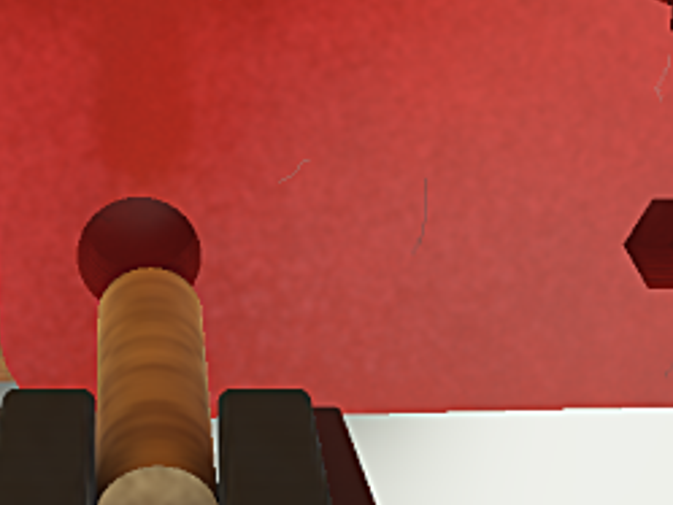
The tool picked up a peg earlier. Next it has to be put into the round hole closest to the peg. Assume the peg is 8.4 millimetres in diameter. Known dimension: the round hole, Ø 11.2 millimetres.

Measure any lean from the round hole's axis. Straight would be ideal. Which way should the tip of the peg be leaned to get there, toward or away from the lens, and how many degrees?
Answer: Away from the lens, 6°

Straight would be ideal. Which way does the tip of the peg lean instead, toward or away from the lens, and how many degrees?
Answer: Toward the lens, 6°

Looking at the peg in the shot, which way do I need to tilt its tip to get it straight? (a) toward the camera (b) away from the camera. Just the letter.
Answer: b

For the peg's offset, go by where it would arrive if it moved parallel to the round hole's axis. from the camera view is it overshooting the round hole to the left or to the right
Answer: to the right

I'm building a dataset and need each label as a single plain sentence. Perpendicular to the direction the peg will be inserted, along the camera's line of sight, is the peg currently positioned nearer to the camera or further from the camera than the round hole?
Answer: It is positioned nearer to the camera.

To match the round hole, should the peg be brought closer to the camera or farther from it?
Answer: Farther
